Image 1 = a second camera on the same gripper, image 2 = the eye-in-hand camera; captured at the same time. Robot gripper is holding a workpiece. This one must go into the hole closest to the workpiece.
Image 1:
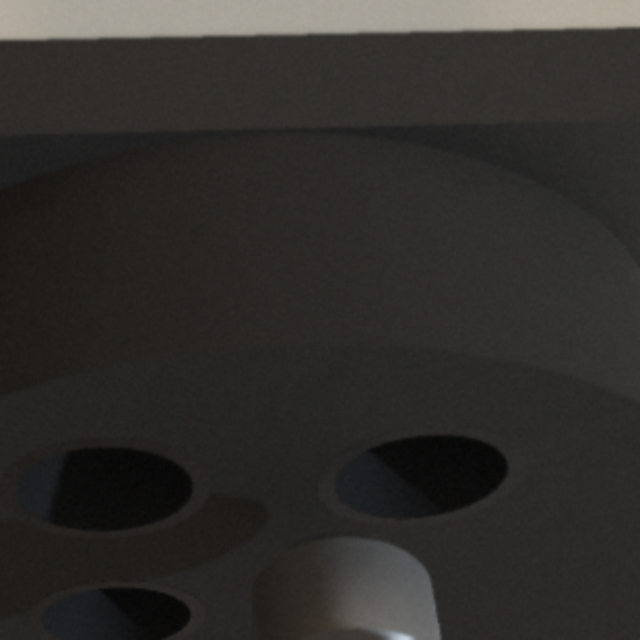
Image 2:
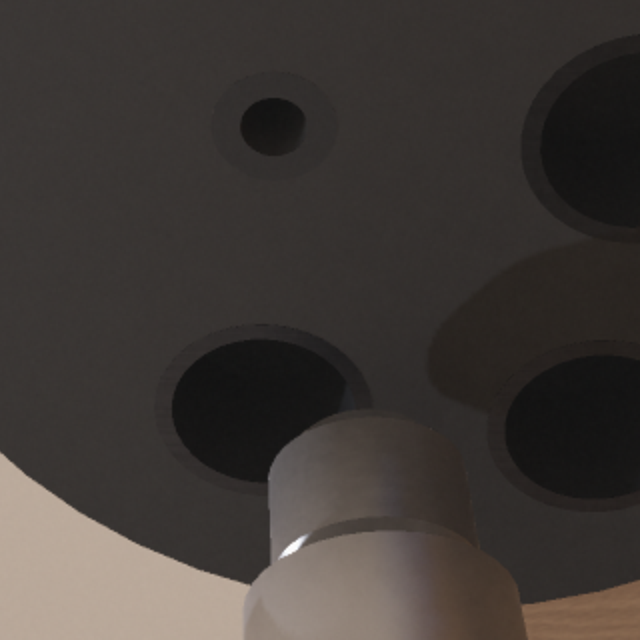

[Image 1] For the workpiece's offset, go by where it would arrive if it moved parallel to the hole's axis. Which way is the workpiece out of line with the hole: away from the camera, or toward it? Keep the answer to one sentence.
It is out of line away from the camera.
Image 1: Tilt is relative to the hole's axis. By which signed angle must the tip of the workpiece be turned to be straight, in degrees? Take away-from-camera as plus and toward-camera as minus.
-11.1°
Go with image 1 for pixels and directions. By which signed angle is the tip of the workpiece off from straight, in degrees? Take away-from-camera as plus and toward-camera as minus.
+11.1°
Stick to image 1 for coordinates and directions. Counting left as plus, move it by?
-10 mm
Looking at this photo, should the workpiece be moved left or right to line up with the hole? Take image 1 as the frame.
It should be moved right.
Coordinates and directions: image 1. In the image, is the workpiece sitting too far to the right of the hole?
No
